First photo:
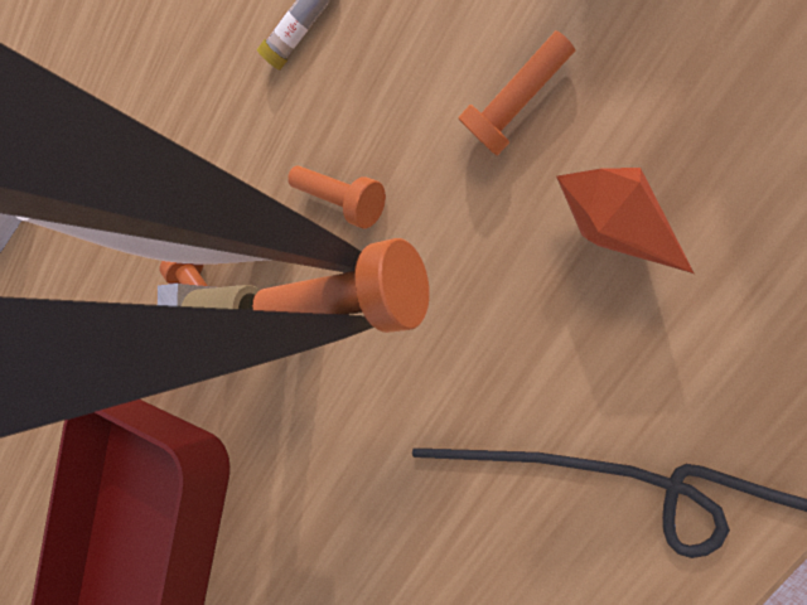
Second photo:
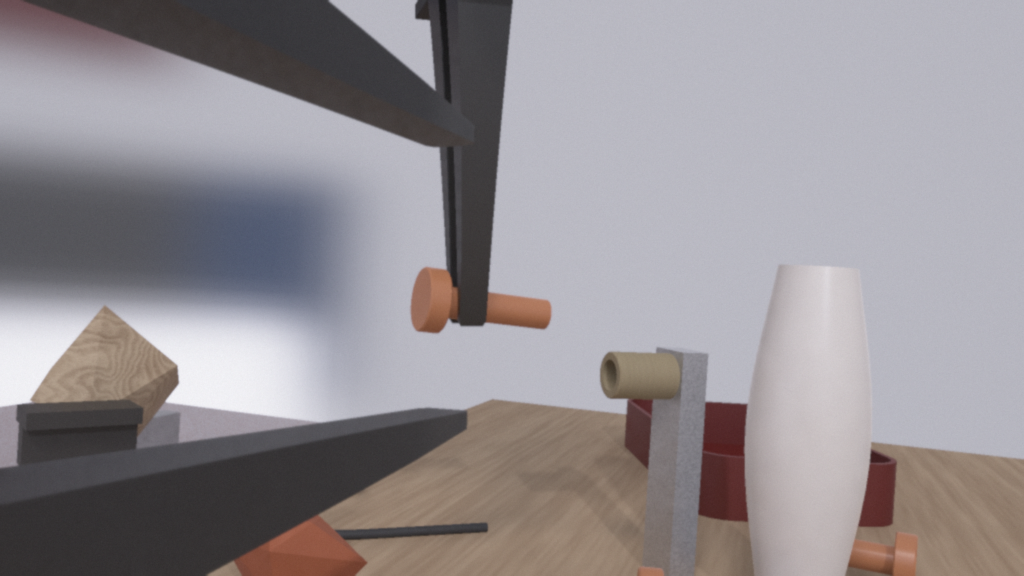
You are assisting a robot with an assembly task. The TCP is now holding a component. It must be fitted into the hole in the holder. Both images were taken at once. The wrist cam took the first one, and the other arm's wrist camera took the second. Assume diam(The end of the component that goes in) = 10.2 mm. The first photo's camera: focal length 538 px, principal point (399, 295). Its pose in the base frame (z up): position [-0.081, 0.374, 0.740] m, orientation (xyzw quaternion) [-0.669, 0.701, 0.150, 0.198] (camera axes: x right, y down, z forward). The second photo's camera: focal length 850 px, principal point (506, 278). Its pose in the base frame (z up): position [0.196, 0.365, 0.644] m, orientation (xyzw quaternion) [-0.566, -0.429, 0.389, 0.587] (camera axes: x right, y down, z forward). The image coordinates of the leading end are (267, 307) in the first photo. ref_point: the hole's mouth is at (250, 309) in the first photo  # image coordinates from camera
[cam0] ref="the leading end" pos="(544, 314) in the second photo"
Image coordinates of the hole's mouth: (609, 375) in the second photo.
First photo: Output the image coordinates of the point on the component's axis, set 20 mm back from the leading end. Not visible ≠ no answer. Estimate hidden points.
(324, 297)
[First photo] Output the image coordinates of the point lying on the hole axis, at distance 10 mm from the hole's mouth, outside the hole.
(274, 308)
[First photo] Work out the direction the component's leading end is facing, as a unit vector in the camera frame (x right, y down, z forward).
[-0.84, 0.13, 0.53]
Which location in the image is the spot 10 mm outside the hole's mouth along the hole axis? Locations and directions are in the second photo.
(583, 374)
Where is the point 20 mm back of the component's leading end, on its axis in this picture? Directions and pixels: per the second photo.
(490, 307)
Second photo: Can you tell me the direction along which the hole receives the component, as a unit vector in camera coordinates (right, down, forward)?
[0.94, 0.06, 0.33]
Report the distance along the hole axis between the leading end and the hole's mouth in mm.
25 mm
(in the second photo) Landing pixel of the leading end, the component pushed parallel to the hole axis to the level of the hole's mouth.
(611, 317)
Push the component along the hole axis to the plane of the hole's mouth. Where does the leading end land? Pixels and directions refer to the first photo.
(201, 311)
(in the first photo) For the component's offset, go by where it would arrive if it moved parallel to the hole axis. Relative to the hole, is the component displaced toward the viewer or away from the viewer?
Toward the viewer
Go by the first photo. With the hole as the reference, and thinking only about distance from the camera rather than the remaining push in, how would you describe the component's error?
Closer to the camera than the target
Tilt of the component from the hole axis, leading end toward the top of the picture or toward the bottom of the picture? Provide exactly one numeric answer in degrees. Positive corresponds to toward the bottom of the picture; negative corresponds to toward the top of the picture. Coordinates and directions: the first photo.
4
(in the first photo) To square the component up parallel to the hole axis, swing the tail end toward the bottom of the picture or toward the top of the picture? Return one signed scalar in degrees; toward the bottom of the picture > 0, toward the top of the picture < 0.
4
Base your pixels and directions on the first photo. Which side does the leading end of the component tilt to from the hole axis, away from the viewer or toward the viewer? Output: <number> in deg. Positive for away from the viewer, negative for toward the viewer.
4
